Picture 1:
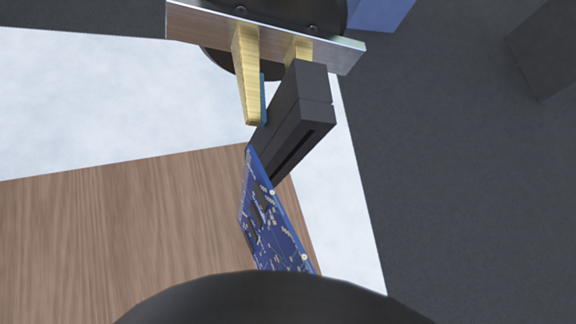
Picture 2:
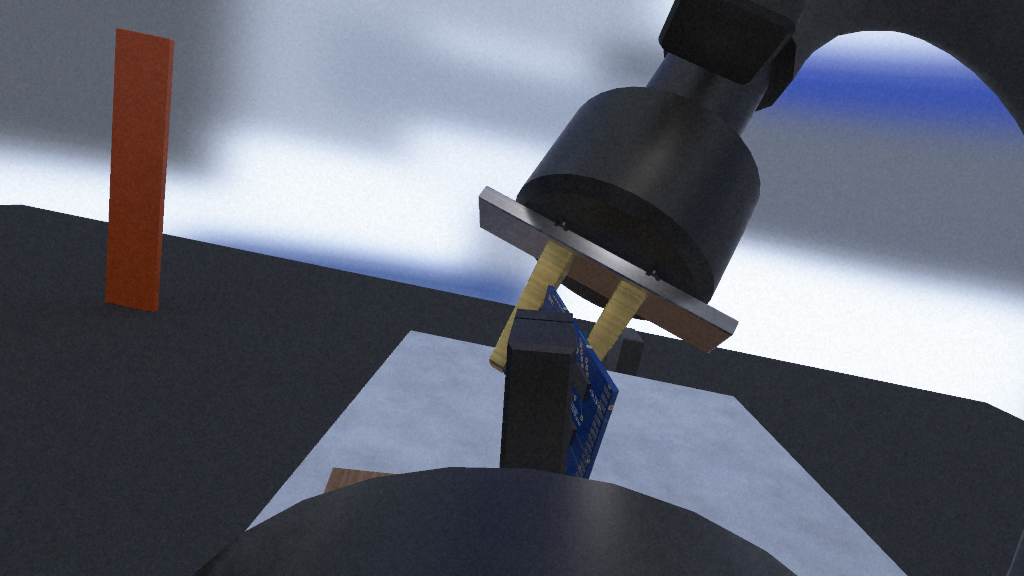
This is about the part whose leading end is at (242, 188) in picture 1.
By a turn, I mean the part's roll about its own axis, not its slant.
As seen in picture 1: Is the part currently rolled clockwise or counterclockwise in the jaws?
Clockwise
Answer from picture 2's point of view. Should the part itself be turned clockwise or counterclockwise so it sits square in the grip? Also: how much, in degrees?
Clockwise, 14°
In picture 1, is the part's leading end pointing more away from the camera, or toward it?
Away
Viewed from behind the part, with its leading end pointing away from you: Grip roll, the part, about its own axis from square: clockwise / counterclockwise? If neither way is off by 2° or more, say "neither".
Clockwise
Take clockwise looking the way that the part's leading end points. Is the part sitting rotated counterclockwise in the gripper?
No
